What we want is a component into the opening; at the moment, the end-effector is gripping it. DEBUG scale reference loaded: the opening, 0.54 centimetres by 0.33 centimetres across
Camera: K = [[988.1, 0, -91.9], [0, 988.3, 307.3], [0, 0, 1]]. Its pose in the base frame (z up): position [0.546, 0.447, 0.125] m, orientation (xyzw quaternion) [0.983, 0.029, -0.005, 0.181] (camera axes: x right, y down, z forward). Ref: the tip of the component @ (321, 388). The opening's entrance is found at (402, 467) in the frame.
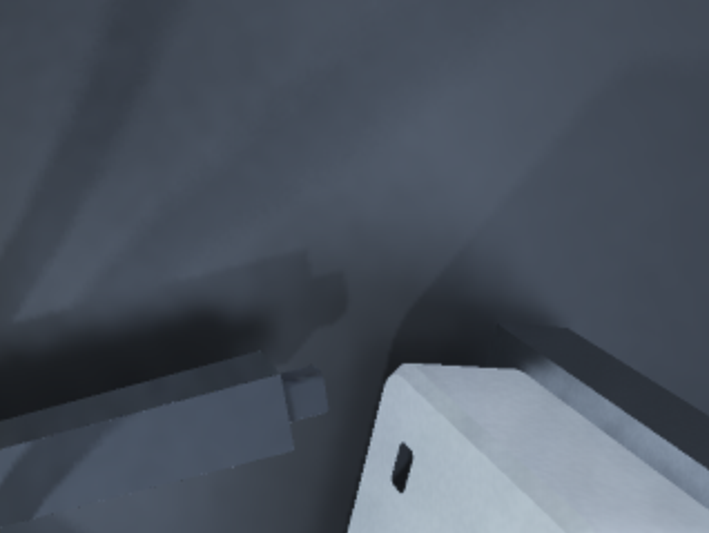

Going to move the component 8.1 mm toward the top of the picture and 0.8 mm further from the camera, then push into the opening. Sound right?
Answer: No. That move goes the wrong way. Tilt the component's back end 19 deg toward the top of the picture and 8 deg nearer to the camera, pivoting on its leading end. Shift the component 8.1 mm toward the bottom of the picture and 0.8 mm further from the camera. Then guide it straight in.

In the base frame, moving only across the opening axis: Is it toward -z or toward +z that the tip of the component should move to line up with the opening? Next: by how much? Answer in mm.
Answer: +z, 2.9 mm

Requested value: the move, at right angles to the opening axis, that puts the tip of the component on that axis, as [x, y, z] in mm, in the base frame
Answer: [0.0, -7.6, 2.9]

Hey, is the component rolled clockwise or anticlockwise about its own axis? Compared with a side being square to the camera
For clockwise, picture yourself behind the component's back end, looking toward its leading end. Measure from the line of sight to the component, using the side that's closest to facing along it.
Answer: Clockwise

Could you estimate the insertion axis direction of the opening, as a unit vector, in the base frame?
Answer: [1.00, 0.00, 0.00]
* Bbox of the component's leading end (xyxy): [312, 362, 330, 414]
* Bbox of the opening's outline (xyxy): [389, 438, 414, 497]
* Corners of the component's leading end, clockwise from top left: (312, 362), (323, 373), (330, 414), (319, 402)
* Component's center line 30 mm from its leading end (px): (53, 459)
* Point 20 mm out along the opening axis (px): (218, 457)
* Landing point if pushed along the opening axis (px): (406, 393)
